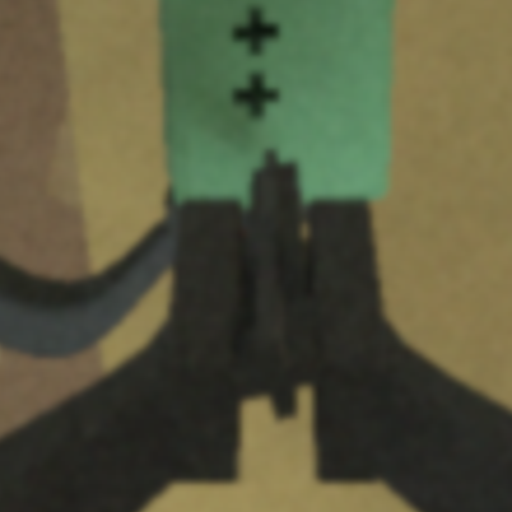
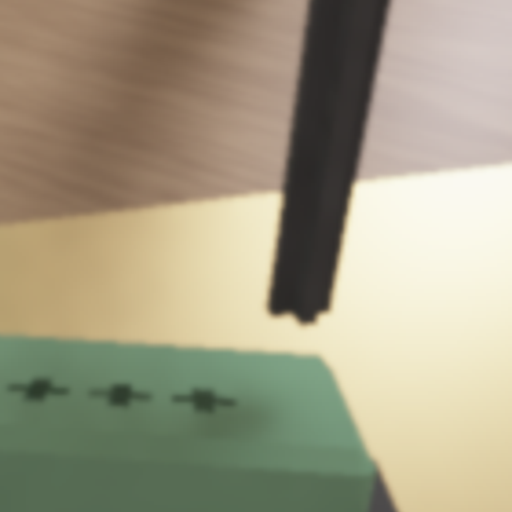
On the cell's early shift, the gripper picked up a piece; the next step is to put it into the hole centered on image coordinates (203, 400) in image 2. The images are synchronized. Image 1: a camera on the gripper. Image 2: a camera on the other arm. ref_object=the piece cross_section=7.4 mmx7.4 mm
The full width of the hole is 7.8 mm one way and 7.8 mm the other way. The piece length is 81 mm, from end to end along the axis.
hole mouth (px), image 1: (256, 96)
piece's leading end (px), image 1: (275, 171)
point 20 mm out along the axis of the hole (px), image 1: (277, 118)
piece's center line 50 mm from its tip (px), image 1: (276, 271)
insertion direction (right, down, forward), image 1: [-0.18, -0.33, 0.93]
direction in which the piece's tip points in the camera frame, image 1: [-0.01, -0.33, 0.94]
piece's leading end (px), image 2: (297, 312)
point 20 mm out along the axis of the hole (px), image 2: (219, 232)
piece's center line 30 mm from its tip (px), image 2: (346, 20)
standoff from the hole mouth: 11.3 mm
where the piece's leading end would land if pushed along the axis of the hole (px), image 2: (284, 402)
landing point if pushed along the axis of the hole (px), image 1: (263, 155)

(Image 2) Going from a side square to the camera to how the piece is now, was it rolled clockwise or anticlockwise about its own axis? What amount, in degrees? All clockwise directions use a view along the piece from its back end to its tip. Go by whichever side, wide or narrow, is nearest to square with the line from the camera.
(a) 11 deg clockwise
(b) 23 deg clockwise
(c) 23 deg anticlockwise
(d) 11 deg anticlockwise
c

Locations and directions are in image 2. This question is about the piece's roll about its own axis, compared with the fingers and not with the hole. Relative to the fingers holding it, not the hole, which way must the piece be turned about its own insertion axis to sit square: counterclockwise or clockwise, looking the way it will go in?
Clockwise

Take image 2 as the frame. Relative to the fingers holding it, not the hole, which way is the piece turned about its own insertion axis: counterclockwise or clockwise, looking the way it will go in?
Counterclockwise

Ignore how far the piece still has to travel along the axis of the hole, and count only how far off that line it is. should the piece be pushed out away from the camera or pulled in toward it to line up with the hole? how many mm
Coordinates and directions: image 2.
pulled in toward the camera, 2.1 mm

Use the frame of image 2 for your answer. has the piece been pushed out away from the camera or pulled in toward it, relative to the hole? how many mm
pushed out away from the camera, 2.1 mm

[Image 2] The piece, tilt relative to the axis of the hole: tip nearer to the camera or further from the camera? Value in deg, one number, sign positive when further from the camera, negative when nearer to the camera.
10

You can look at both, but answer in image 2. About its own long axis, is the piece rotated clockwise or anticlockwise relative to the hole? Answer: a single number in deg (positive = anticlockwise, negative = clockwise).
14

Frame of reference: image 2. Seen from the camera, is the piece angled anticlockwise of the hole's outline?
Yes
